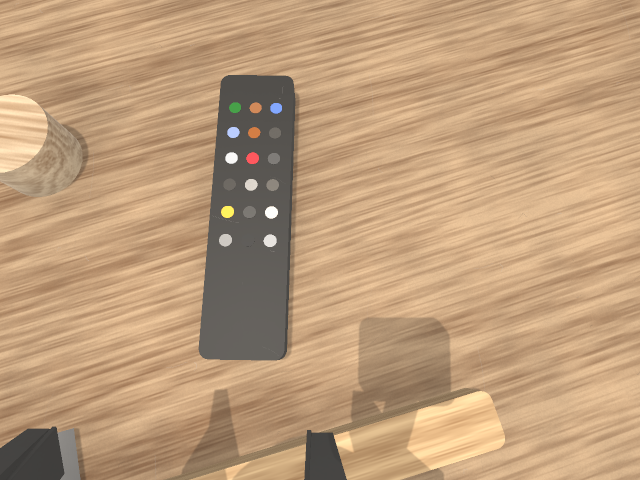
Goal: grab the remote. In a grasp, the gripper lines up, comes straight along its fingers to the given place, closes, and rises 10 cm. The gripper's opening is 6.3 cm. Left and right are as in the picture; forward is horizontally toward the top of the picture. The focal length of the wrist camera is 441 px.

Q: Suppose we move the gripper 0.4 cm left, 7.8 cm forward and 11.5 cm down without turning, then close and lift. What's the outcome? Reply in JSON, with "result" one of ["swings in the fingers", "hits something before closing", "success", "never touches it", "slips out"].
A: {"result": "success"}
